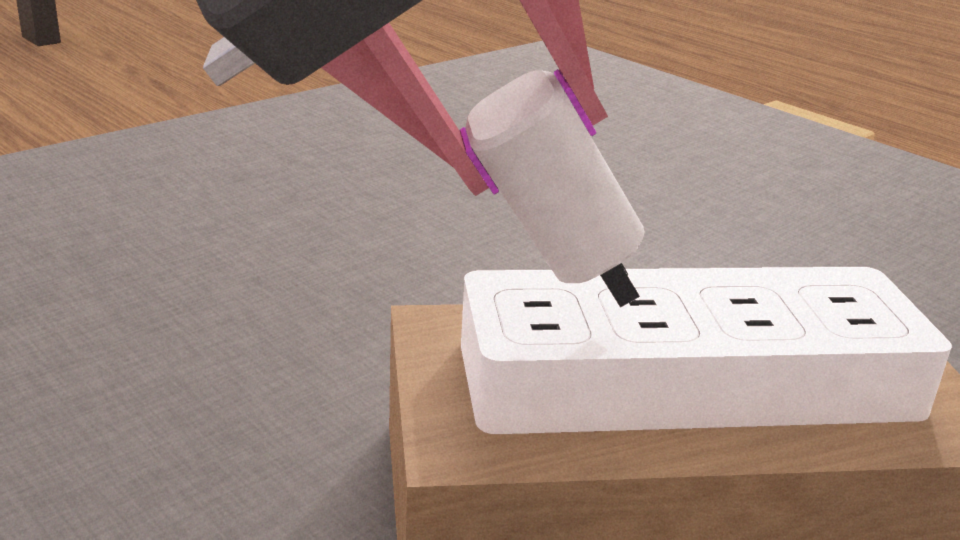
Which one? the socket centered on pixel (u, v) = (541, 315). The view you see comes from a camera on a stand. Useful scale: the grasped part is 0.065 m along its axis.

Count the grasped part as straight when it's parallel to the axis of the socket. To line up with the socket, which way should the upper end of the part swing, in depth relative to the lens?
Away from the lens
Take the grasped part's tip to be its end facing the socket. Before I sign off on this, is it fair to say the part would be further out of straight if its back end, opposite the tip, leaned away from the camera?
No
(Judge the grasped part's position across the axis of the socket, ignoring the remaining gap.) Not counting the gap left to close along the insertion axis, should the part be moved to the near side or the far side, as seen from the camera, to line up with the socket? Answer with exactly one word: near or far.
far
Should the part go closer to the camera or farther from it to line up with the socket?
Farther
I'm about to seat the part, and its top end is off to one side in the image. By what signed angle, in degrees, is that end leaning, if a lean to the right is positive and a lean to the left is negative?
-32.8°
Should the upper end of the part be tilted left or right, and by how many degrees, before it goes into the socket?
Right, 32.8 degrees
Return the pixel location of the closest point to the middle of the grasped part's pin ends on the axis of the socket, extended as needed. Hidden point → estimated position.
(544, 279)
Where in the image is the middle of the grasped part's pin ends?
(624, 290)
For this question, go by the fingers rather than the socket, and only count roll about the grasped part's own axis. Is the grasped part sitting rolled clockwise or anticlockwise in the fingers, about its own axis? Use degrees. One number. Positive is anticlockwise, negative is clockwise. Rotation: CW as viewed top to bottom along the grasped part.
0.0
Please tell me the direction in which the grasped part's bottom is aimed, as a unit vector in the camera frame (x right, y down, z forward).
[0.51, 0.73, 0.45]
